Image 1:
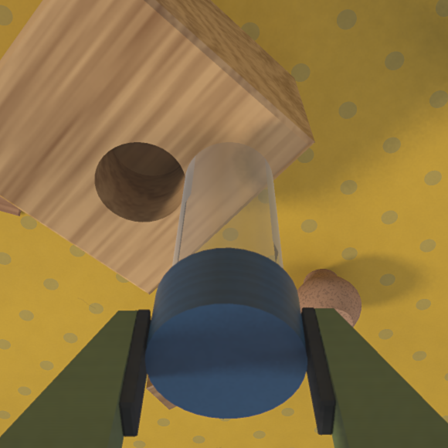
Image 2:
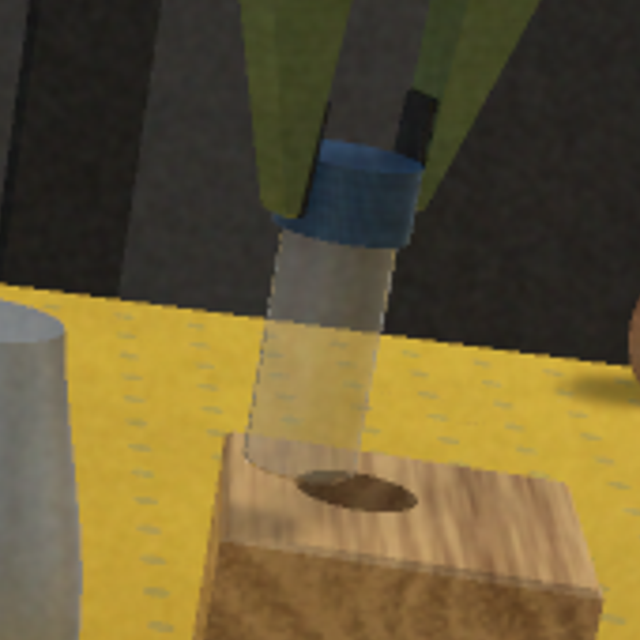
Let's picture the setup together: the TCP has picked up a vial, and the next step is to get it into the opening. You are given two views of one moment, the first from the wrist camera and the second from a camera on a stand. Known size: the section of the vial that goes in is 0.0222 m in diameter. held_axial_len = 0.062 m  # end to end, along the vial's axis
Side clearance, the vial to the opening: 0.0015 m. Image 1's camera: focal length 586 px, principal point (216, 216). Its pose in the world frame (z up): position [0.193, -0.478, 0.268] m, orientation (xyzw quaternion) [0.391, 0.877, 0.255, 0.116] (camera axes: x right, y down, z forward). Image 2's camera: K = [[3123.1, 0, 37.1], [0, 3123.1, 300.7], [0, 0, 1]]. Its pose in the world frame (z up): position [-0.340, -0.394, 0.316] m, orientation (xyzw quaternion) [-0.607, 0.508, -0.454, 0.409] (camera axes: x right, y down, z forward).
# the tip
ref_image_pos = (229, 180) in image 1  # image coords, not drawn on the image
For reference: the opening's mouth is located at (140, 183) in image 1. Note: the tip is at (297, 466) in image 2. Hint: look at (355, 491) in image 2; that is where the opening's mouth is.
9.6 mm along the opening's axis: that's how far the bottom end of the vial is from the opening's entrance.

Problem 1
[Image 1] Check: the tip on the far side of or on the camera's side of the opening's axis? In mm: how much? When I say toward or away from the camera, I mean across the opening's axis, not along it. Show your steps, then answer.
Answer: Image 1: tip at (229, 180), opening at (140, 183)
Image 2: tip at (297, 466), opening at (355, 491)
Let g be the gap along the axis, d the offset away from image 1's camera, and s the offset to the right in image 1
s ≈ 23.0 mm
In image 1 it looks -6.0 mm out along the axis: 0.5 g + 0.86 d - 0.12 s = -6.0
In image 2 it looks 2.7 mm out along the axis: 0.96 g + 0.23 d - 0.19 s = 2.7
Solving: g = 9.6 mm, d = -9.4 mm
So: 9.4 mm to the camera's side
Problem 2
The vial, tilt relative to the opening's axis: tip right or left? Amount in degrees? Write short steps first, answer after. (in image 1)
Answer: Tip at (229, 180)
50 mm back along its center line: (226, 313)
If it were straight, that would be at (232, 313)
The difference has a component of 6.1 px left
At about 5.48 px/mm, that's 6.1 / 5.48 = 1.1 mm
Its back end leans asin(1.1 / 50) = 1° that way, so its tip points right
So: 1 degree right
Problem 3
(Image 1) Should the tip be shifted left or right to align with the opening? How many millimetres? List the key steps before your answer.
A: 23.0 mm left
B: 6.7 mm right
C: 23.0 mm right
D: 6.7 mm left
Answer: Tip at (229, 180), opening at (140, 183)
Gap along the axis ≈ 9.6 mm
Pushed straight in, it lands at (228, 162)
Its miss has a component of 85.4 px right
Scale that way ≈ 3.71 px/mm
Offset = 85.4 / 3.71 = 23.0 mm
So: A
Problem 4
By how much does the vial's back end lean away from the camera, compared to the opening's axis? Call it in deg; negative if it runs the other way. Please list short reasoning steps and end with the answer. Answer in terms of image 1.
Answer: If it were straight, the vial would be seen about 29° from end-on
It's seen about 29° from end-on
Its back end leans 29 - 29 = 0°
So: 0
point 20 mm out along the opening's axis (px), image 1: (131, 223)
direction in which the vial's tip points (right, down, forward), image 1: [0.03, -0.54, 0.84]
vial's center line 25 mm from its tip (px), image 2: (320, 344)
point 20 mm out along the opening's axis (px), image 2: (372, 397)
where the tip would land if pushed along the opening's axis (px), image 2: (290, 513)
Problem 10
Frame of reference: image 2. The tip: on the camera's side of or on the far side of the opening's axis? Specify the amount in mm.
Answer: 21.7 mm to the camera's side
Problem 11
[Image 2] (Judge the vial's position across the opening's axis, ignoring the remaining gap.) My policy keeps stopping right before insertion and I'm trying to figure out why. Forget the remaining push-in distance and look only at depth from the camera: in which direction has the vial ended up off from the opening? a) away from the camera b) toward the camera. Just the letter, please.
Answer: b
